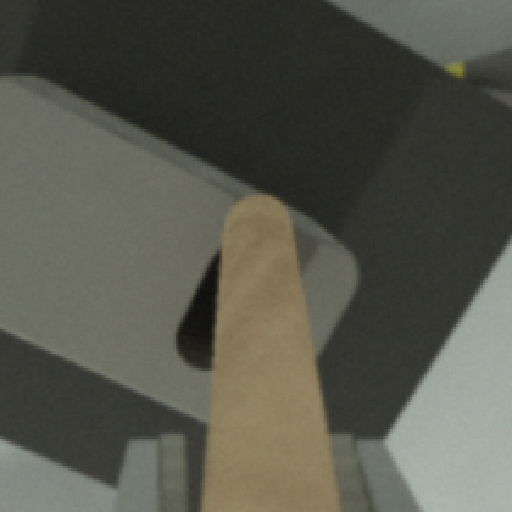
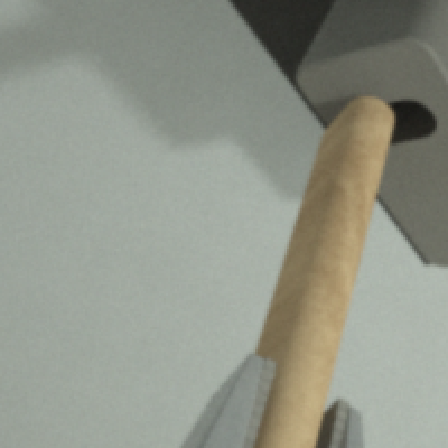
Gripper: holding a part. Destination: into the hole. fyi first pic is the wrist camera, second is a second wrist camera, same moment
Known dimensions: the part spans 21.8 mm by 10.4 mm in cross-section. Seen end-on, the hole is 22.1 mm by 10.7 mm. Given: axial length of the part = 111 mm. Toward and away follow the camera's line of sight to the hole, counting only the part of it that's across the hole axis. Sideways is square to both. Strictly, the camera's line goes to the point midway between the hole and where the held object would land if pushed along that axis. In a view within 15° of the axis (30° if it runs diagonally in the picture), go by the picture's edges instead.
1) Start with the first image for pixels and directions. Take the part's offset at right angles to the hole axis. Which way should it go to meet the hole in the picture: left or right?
Left
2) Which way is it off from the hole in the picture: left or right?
Right
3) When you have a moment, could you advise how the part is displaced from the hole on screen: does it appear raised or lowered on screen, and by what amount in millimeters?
Raised, 6.8 mm
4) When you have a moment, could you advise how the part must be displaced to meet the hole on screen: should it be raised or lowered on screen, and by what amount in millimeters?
Lowered, 6.8 mm
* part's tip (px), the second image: [357, 129]
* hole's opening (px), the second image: [392, 123]
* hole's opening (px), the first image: [223, 308]
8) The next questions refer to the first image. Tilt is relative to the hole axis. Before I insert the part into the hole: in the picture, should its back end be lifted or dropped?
Lifted
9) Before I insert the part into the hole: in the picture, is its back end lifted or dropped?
Dropped
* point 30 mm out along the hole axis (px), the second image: [350, 220]
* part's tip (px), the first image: [255, 266]
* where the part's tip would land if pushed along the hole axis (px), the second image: [359, 125]
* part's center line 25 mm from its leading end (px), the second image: [335, 209]
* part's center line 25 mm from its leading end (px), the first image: [257, 317]
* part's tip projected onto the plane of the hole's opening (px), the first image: [254, 265]
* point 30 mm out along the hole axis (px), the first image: [239, 358]
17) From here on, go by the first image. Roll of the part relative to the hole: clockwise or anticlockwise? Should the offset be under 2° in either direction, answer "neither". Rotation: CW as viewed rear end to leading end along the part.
anticlockwise
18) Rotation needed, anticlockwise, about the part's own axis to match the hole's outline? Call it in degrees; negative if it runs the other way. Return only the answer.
-25.4
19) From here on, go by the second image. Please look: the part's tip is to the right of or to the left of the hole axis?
left
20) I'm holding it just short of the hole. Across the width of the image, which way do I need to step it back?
To the right.
